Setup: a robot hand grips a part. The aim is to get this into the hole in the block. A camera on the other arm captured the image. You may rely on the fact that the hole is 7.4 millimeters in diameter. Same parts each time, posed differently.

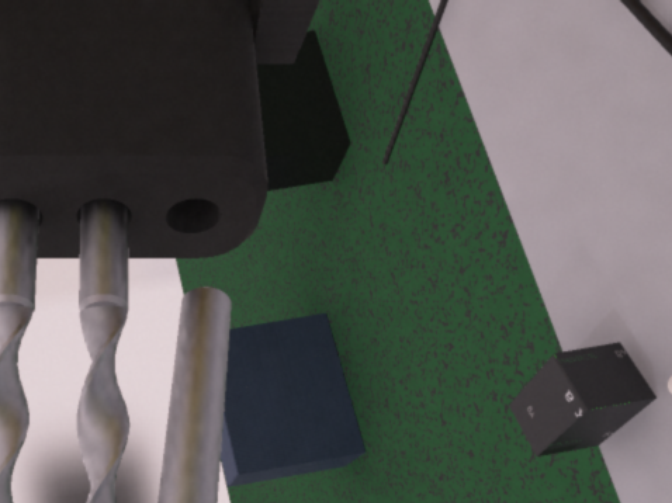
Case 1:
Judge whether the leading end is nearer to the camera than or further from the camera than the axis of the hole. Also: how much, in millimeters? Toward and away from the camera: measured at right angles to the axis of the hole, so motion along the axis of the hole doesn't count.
1 mm further
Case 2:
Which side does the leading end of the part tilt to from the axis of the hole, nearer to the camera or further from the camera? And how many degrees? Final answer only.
11° further
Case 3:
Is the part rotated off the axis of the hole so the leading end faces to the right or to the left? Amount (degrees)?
7° right
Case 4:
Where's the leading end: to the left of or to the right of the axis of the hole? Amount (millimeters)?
1 mm right

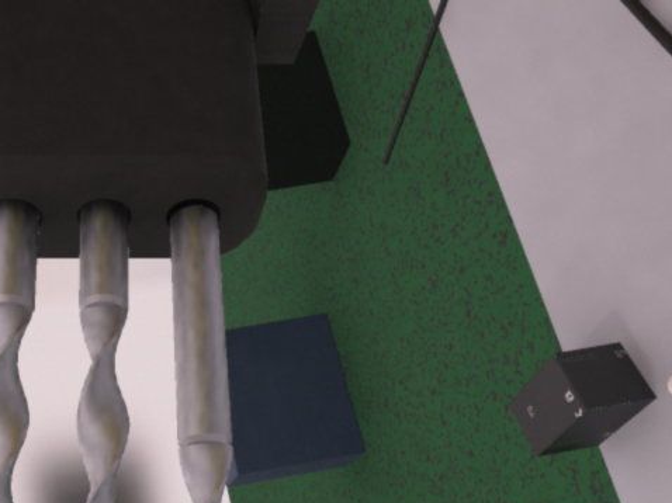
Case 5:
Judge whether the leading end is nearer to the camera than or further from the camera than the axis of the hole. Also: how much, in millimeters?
0 mm
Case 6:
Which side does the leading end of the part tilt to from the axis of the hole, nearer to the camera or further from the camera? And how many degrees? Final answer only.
0°
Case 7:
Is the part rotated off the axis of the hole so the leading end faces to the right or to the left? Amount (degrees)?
0°
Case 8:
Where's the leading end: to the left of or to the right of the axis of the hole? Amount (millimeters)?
0 mm

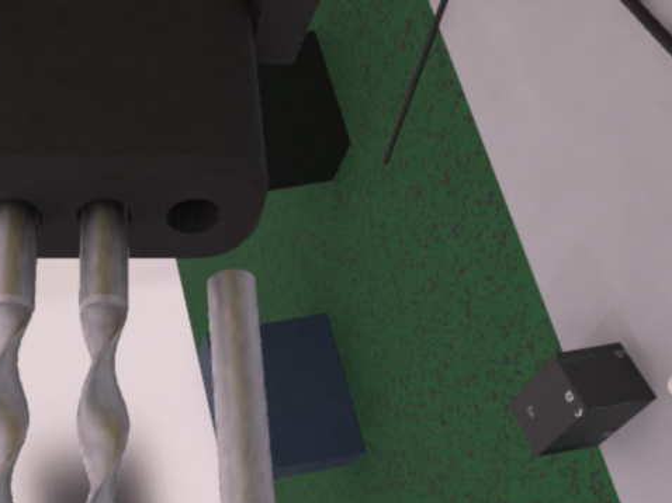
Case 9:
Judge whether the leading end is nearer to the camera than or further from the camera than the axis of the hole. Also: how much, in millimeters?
4 mm further
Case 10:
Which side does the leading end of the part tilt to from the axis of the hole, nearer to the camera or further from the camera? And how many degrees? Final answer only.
0°
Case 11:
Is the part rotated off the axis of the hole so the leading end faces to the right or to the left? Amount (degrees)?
0°
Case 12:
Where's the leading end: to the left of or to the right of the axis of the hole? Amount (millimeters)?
4 mm right

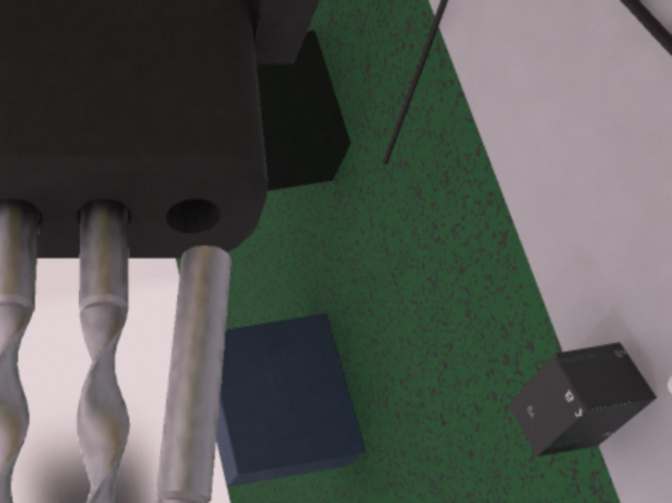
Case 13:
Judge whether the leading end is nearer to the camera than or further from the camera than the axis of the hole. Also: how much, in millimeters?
1 mm nearer
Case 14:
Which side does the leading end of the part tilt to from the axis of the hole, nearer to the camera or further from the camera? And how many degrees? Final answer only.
2° nearer
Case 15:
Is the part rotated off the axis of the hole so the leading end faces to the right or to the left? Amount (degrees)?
8° right
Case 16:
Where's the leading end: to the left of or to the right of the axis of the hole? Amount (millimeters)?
1 mm right

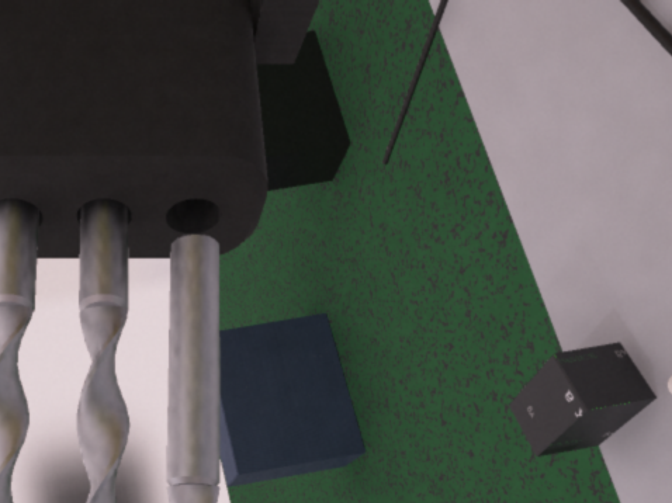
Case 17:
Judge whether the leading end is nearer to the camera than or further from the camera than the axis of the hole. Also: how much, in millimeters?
0 mm
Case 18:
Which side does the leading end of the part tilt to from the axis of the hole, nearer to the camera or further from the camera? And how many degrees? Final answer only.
4° nearer
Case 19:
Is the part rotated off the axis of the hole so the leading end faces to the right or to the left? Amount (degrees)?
3° right
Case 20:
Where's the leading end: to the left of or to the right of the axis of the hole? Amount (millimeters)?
0 mm

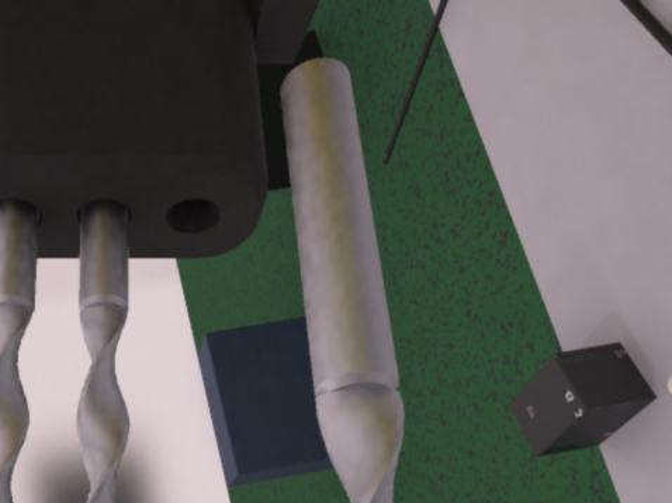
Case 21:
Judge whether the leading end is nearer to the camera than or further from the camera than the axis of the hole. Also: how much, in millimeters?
24 mm nearer
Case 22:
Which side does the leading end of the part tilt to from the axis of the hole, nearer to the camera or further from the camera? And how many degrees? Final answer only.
0°
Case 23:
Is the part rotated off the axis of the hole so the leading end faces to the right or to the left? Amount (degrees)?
0°
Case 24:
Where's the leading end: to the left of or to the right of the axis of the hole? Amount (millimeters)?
14 mm right
